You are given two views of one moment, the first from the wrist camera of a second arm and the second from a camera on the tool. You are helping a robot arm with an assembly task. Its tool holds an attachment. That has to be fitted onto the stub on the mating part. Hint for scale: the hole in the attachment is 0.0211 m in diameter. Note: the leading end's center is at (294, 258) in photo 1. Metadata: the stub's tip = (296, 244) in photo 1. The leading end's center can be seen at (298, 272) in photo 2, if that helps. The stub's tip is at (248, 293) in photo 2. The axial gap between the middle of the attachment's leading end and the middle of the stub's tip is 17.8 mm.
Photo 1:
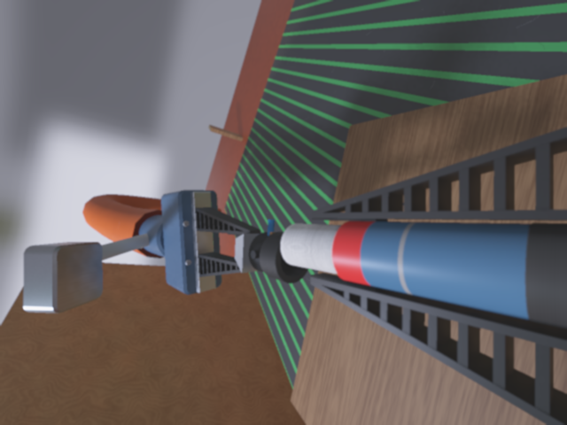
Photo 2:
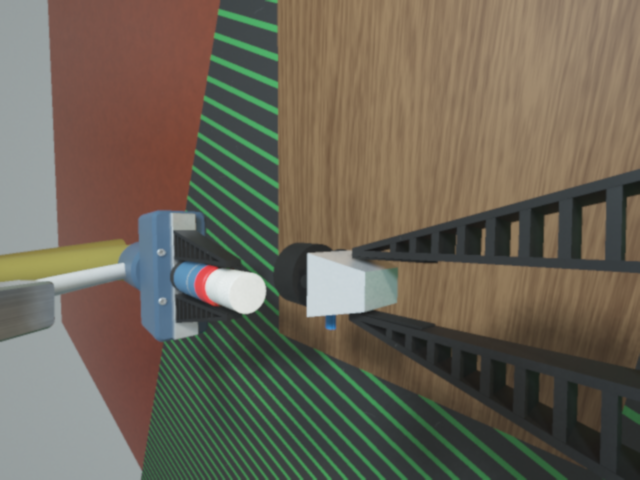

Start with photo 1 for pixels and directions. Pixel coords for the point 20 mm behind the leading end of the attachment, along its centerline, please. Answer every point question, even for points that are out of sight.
(272, 253)
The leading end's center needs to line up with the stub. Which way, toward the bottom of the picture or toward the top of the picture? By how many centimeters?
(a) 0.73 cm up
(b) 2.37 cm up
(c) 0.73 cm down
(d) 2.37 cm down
a
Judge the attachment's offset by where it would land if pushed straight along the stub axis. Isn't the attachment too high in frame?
No
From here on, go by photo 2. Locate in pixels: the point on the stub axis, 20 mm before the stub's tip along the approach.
(270, 299)
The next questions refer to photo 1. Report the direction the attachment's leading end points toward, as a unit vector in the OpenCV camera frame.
[0.66, 0.03, -0.75]
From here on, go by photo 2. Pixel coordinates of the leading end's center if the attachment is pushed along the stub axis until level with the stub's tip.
(277, 269)
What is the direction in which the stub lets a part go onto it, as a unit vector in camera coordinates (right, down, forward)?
[-0.66, -0.01, 0.75]
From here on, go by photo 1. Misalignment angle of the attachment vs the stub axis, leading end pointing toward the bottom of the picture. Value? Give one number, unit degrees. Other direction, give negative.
2
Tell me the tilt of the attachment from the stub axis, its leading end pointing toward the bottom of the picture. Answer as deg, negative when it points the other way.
2
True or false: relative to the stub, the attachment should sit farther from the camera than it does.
False
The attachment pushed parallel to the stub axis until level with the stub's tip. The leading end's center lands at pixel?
(319, 262)
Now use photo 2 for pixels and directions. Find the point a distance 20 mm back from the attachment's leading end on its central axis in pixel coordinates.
(327, 277)
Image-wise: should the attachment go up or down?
Down
